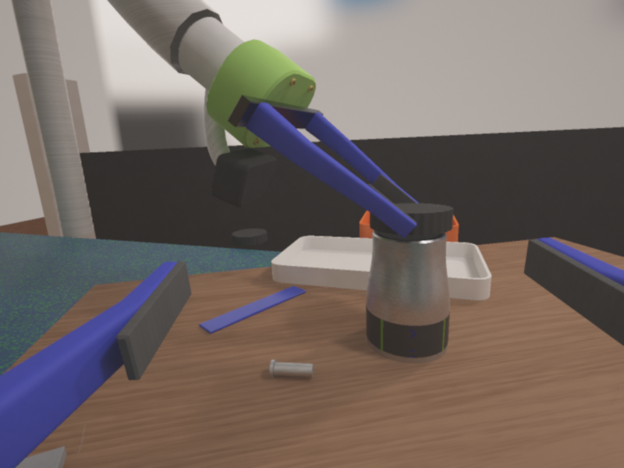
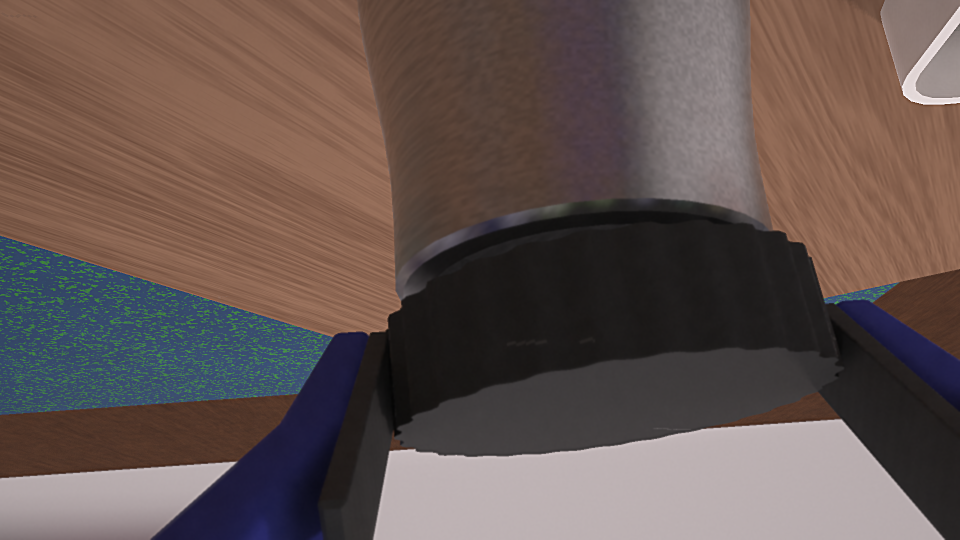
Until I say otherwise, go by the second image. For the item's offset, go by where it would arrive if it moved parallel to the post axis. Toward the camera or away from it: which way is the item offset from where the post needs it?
Away
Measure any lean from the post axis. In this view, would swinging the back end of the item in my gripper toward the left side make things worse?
No
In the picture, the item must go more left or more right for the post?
More left
